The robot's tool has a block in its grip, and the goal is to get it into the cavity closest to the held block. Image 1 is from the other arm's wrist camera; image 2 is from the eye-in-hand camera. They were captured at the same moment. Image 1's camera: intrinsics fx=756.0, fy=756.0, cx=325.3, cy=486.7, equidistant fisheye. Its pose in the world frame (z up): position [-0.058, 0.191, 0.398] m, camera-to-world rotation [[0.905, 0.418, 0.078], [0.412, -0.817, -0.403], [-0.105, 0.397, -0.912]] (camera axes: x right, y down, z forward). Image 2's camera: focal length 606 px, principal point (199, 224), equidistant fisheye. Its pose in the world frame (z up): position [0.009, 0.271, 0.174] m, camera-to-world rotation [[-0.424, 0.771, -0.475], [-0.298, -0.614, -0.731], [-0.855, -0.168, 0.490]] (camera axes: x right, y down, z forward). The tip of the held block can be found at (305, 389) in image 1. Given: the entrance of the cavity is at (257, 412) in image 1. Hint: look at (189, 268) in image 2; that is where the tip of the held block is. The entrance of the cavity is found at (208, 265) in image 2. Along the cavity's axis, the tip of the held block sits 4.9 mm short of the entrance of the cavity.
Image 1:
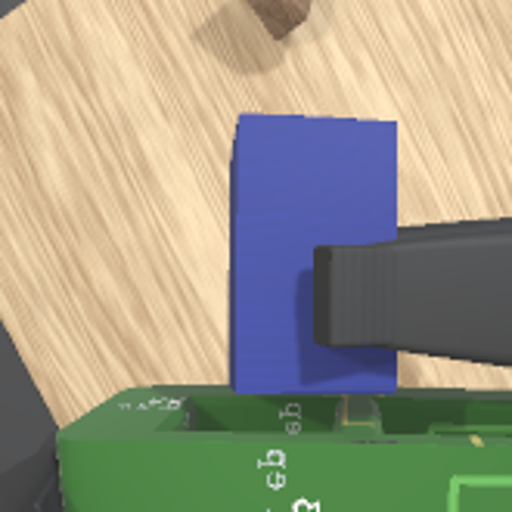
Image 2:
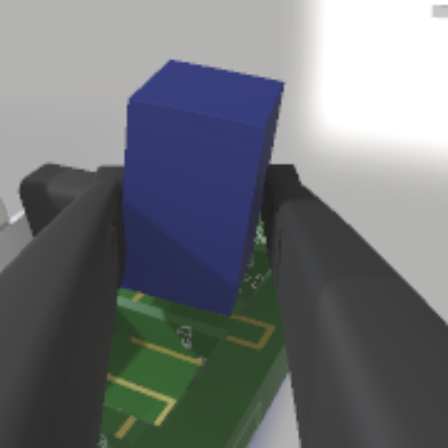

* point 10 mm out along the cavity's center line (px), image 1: (256, 363)
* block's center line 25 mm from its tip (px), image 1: (306, 265)
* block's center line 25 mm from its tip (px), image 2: (199, 189)
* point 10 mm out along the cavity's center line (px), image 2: (208, 235)
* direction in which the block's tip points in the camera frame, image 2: [-0.11, 0.83, 0.55]
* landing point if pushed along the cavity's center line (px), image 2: (190, 283)
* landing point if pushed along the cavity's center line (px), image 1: (305, 413)
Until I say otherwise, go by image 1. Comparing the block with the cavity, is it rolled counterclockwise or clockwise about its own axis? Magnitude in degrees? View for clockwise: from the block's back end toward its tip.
12 deg counterclockwise
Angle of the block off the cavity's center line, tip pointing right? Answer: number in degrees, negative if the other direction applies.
0
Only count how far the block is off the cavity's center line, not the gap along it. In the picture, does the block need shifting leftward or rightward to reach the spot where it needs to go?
It needs shifting leftward.
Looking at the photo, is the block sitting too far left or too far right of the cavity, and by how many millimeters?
Too far right, 9.8 mm
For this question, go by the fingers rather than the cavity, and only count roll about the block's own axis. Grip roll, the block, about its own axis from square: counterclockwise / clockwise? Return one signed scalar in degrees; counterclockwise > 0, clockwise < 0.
-16
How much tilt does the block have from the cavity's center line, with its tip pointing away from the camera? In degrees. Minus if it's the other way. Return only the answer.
-7
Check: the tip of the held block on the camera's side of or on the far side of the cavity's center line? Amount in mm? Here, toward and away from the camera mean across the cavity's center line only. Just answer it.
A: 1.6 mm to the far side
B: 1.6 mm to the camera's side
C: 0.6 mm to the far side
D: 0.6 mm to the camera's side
B
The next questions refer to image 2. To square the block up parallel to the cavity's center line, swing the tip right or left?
right
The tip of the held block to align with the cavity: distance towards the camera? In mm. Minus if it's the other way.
-8.5
